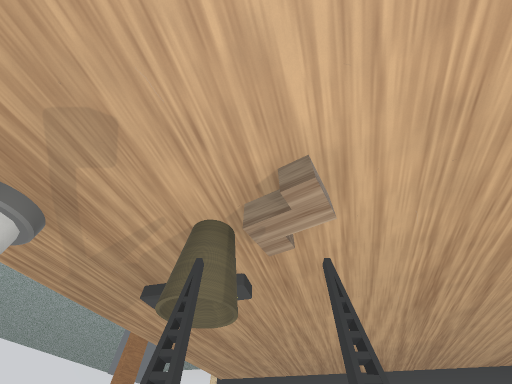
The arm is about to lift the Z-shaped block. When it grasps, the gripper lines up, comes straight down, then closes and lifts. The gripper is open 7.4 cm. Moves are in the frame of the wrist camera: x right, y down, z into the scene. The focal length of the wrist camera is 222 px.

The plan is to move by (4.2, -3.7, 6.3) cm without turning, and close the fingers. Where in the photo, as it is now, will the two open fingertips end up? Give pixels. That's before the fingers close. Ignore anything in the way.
(265, 198) and (348, 197)

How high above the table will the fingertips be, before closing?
1.7 cm

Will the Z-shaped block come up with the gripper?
Yes.
